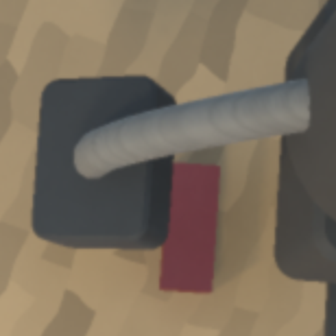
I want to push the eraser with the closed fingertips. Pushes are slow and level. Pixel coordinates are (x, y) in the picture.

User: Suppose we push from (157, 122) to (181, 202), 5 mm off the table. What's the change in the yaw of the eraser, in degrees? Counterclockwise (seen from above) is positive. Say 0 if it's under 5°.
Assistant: 0

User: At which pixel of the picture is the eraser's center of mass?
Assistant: (189, 228)
